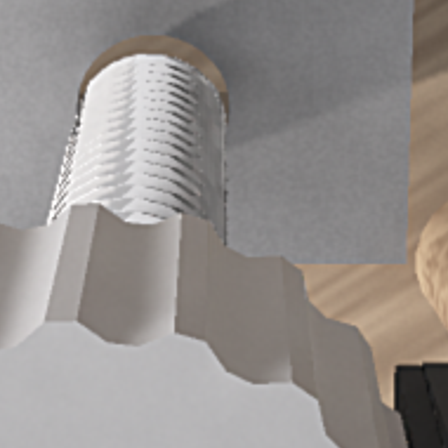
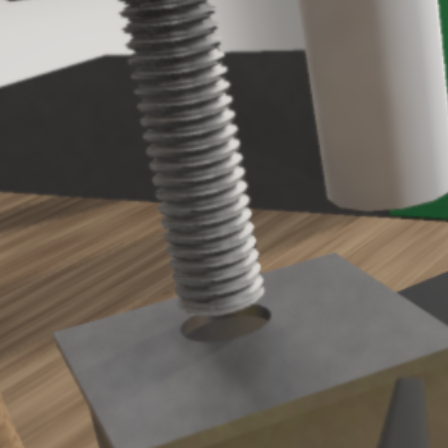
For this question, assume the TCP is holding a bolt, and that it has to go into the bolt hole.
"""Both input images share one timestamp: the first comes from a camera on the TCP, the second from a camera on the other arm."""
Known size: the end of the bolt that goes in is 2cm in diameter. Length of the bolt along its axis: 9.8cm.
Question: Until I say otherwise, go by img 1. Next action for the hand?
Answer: It's lined up and straight, so slide it straight in.
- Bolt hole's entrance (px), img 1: (153, 108)
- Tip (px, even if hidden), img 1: (151, 122)
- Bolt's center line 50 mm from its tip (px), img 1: (128, 305)
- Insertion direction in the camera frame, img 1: [0.01, -0.22, 0.98]
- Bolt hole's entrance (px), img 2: (225, 321)
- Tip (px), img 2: (221, 298)
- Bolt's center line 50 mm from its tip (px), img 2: (180, 78)
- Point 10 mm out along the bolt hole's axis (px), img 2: (218, 281)
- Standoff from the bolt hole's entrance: 0.58 cm
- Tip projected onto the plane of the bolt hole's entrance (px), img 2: (226, 322)
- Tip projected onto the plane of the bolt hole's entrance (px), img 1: (153, 106)
